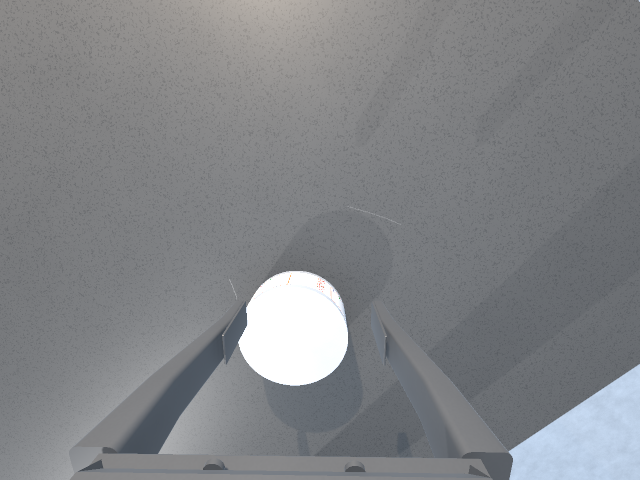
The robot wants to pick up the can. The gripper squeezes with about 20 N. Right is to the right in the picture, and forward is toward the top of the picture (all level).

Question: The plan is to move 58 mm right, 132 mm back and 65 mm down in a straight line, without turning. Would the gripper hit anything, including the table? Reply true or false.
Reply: true
